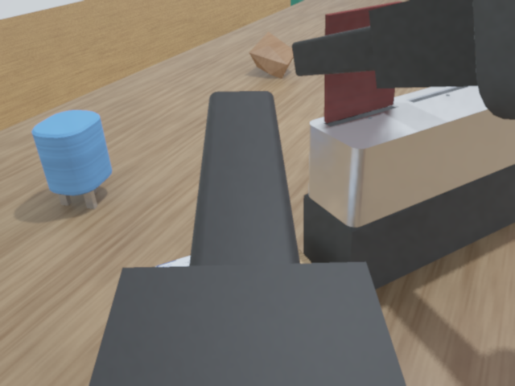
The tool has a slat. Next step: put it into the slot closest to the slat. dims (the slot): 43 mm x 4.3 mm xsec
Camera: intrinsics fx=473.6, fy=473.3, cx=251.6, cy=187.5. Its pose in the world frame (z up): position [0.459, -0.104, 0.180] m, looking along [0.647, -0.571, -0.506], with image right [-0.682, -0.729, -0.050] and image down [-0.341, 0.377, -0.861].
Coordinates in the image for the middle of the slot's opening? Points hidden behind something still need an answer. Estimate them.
(362, 114)

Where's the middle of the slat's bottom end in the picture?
(359, 113)

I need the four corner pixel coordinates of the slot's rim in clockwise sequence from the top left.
(325, 123), (392, 104), (397, 106), (330, 126)

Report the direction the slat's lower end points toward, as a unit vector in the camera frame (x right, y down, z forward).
[0.07, 0.86, 0.51]

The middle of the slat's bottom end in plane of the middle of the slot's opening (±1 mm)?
Yes

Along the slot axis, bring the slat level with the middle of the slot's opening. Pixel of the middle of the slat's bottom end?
(359, 114)

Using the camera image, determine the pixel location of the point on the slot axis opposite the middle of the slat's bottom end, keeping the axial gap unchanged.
(362, 113)

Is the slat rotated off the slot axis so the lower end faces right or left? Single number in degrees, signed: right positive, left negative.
1

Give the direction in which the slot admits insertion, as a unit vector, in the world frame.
[0.00, 0.00, -1.00]

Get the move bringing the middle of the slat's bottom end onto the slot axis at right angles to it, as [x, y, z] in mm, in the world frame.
[-1.7, -0.2, 0.0]

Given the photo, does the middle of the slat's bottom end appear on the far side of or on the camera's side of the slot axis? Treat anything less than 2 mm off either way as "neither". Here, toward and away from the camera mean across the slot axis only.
neither

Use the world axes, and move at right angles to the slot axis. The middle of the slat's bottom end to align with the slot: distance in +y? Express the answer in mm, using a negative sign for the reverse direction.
0

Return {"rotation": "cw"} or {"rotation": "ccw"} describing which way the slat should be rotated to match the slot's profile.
{"rotation": "ccw"}

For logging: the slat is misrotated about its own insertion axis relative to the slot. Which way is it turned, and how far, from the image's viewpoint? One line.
clockwise 3 degrees
